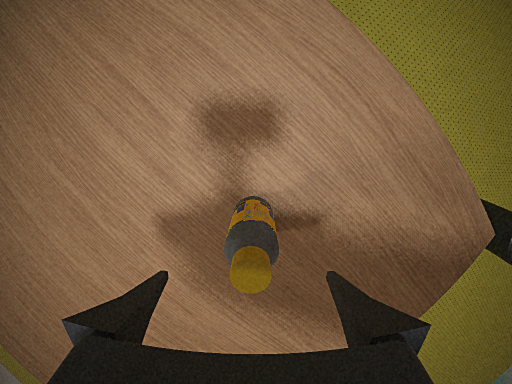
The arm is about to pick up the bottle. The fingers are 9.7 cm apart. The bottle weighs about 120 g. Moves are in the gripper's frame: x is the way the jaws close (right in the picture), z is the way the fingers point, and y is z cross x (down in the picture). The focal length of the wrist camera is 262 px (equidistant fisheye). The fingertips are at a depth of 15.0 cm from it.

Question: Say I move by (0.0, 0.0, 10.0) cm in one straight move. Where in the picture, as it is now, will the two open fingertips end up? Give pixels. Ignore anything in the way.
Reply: (200, 220) and (301, 219)

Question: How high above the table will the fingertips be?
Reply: 4.6 cm

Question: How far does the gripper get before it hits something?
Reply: About 8.7 cm
